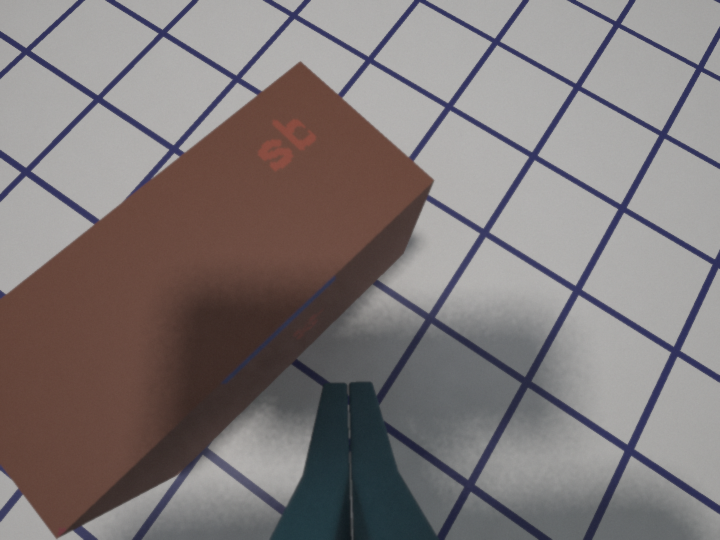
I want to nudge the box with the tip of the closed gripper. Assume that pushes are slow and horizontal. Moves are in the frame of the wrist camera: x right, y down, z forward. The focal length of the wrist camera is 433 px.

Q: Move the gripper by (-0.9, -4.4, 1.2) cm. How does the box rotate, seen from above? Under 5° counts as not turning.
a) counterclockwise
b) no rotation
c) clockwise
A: a

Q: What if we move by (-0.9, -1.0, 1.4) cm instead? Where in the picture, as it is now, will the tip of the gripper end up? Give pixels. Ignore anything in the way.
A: (314, 359)
